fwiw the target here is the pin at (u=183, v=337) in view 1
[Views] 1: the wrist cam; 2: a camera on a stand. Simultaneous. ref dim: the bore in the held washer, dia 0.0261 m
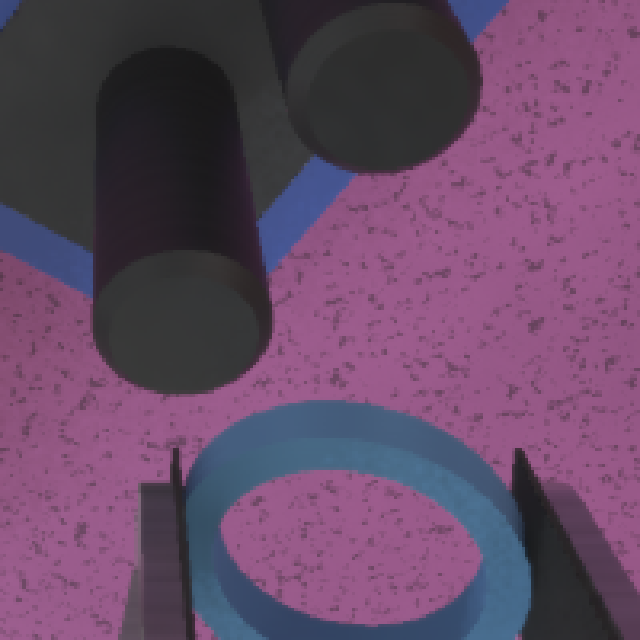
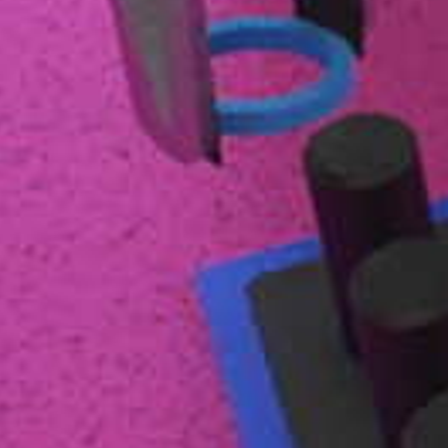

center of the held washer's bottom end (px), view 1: [348, 530]
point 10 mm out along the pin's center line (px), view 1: [189, 404]
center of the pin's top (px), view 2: [358, 141]
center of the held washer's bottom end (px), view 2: [254, 87]
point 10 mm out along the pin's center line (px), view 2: [349, 98]
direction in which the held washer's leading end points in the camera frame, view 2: [-0.05, 0.88, 0.48]
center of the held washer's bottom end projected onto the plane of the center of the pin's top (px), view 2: [276, 179]
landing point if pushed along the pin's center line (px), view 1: [315, 372]

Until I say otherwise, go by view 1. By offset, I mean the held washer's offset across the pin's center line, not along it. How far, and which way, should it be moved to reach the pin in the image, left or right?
14.4 mm left

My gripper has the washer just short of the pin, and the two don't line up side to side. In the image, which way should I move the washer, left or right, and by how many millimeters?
Left, 14.4 mm

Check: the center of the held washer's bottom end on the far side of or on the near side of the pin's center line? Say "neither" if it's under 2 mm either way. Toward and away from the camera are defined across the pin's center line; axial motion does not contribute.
far side

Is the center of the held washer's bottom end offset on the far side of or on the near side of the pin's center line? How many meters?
far side, 0.0077 m

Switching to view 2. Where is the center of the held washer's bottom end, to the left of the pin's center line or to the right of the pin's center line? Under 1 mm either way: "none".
left
